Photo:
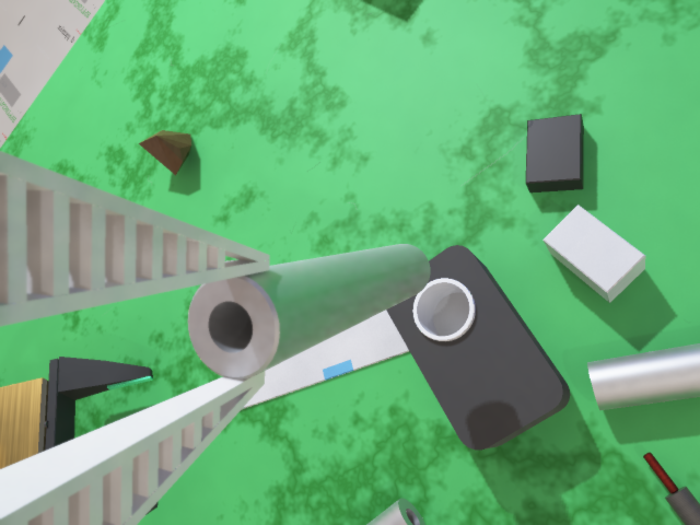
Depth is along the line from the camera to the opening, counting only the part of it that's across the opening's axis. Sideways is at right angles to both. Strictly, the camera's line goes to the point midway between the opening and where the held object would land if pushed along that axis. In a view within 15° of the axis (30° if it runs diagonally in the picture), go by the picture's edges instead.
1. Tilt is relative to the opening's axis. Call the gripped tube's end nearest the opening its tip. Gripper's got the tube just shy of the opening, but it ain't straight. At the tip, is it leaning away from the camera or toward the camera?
Away
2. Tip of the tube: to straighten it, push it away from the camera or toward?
Toward
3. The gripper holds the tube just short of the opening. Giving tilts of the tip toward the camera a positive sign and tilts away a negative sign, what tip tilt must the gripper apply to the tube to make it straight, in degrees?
+14°
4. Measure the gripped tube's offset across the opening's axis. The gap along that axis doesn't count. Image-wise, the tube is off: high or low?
High
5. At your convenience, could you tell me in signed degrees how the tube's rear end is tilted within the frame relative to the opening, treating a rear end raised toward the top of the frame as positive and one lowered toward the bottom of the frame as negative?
-14°
